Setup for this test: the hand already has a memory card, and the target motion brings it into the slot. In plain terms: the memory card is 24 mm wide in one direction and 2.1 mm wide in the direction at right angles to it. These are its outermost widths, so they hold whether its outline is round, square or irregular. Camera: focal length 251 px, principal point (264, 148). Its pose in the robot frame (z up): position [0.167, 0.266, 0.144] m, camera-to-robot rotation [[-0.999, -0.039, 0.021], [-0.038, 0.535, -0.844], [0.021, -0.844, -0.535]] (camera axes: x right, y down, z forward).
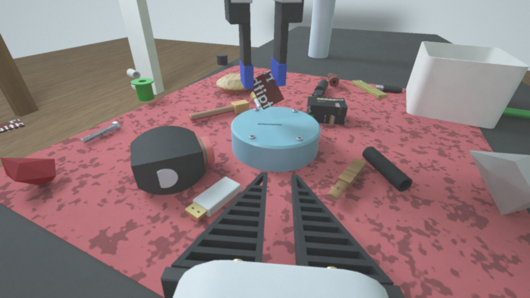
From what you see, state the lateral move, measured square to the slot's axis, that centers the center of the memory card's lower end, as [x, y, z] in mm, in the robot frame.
[3.0, 9.6, 0.0]
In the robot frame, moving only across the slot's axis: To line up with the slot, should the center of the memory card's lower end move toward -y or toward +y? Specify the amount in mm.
Hard to tell from this view: somewhere between 6.0 mm +y and 16.0 mm +y. I'd look again from closer, or from another side.
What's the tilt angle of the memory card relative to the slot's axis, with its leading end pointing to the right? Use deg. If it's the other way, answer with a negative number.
30
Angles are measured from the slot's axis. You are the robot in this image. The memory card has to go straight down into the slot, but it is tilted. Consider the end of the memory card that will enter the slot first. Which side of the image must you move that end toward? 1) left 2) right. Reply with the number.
1
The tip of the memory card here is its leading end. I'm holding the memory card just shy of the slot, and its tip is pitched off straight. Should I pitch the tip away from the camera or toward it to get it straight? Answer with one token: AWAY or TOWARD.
AWAY
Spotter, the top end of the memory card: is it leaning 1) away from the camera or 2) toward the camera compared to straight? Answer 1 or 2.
1
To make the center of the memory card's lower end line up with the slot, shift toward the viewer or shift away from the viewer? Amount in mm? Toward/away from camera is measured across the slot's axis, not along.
Hard to tell from this view: somewhere between 18.0 mm toward and 8.0 mm toward. A closer look or another angle would help.
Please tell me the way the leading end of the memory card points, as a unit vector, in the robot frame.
[-0.50, 0.11, -0.86]
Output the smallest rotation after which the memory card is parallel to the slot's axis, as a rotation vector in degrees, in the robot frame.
[-7, -30, 0]
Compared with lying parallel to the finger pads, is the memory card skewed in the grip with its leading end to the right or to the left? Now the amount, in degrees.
25 deg right
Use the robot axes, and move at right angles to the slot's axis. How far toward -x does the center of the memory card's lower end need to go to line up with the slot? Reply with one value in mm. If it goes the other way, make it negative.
-3.0
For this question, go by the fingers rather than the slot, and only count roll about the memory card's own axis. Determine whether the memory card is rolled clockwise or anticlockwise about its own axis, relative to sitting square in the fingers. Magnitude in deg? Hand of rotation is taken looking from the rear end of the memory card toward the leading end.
20 deg clockwise
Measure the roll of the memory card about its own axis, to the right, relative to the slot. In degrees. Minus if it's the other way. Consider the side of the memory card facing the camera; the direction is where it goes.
0
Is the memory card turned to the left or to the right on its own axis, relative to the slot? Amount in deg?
0 deg
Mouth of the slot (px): (270, 124)
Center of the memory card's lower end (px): (273, 104)
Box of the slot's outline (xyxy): [258, 123, 282, 125]
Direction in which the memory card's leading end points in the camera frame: [0.47, 0.81, 0.35]
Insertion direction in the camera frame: [-0.02, 0.84, 0.54]
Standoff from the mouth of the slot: 17.9 mm
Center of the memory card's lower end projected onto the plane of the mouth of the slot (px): (273, 120)
